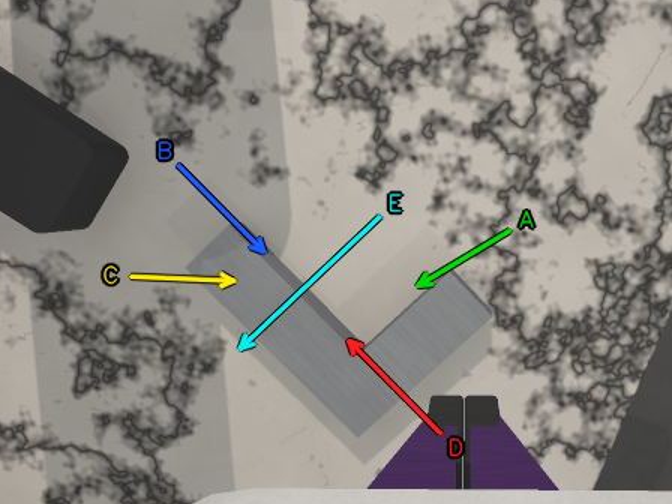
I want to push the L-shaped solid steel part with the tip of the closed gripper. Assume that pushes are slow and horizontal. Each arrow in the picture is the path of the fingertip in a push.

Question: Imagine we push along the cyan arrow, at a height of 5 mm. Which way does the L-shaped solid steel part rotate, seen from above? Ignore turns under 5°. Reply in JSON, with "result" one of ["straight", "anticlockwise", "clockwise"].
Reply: {"result": "anticlockwise"}
